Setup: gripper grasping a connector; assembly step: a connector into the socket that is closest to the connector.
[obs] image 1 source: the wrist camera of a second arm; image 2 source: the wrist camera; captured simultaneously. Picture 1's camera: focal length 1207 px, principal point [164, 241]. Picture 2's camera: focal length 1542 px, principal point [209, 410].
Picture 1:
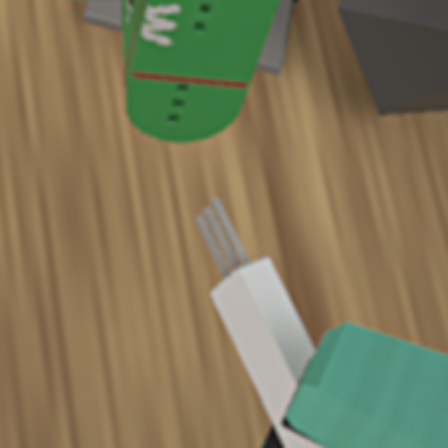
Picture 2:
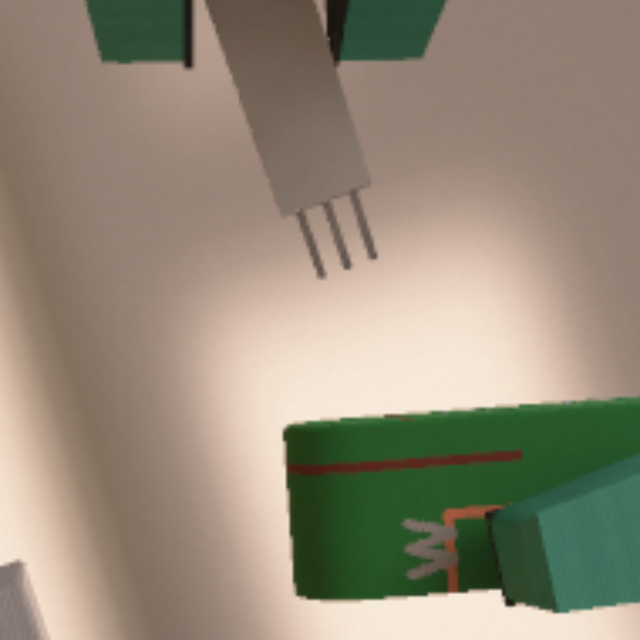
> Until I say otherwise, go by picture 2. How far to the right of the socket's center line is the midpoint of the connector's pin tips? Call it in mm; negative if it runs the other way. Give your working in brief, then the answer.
Tip at [347, 267], socket at [355, 419]
Gap along the axis ≈ 14.4 mm
Pushed straight in, it lands at [358, 420]
Its miss has a component of 2.9 px to the right
Scale that way ≈ 10.66 px/mm
Offset = 2.9 / 10.66 = 0.3 mm
Answer: 0.3
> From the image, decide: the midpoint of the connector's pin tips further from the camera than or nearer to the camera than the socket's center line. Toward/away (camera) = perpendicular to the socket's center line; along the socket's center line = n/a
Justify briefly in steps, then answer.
Picture 2: tip at [347, 267], socket at [355, 419]
Picture 1: tip at [205, 208], socket at [177, 104]
Let g be the gap along the axis, d the offset away from picture 2's camera, and s the offset to the right in picture 2
s ≈ 0.3 mm
In picture 2 it looks 14.2 mm out along the axis: 1.0 g + 0.05 d = 14.2
In picture 1 it looks 2.1 mm across the axis (right is positive): -0.92 d + 0.39 s = 2.1
Solving: g = 14.3 mm, d = -2.2 mm
Answer: nearer
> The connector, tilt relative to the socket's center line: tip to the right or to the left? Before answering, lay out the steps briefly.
Tip at [347, 267]
20 mm back along its center line: [282, 71]
If it were straight, that would be at [333, 51]
The difference has a component of 49.7 px to the left
At about 11.17 px/mm, that's 49.7 / 11.17 = 4.4 mm
Its rear end leans asin(4.4 / 20) = 13° that way, so its tip points to the right
Answer: right
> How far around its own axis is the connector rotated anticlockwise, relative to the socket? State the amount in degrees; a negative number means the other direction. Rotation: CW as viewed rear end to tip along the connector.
-3
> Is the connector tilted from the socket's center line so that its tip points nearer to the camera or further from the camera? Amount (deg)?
further, 30°
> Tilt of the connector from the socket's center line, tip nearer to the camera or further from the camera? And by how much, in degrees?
further, 30°
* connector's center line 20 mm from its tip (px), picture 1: [290, 381]
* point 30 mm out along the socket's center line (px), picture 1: [195, 335]
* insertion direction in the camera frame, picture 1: [-0.05, -0.81, 0.58]
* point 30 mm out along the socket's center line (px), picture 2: [333, 102]
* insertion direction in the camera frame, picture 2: [0.07, 1.00, 0.04]
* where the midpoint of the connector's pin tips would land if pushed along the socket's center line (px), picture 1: [196, 106]
